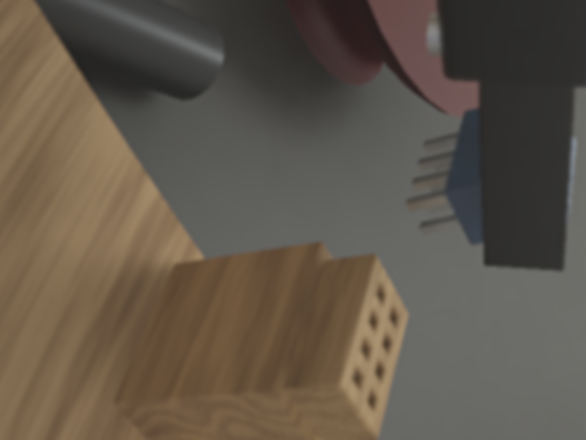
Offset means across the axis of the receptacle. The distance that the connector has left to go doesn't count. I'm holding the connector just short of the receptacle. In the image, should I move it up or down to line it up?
down
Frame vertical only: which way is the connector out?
Toward the top
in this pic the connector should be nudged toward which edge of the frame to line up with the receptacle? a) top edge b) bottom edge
b
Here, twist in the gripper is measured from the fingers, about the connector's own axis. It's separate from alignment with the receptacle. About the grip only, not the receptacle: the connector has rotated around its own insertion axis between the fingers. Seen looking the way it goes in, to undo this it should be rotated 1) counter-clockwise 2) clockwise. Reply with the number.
1
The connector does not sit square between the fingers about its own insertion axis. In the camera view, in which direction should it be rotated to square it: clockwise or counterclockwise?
Counterclockwise
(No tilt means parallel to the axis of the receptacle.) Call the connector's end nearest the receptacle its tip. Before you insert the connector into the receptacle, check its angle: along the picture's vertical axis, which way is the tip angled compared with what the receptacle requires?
Down
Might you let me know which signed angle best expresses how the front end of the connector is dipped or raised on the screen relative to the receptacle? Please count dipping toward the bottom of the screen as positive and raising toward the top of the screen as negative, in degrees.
+4°
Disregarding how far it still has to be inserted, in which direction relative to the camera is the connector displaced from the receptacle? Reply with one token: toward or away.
away
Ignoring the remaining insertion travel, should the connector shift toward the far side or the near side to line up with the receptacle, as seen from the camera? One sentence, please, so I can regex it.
It should shift toward the near side.
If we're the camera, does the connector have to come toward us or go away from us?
toward us
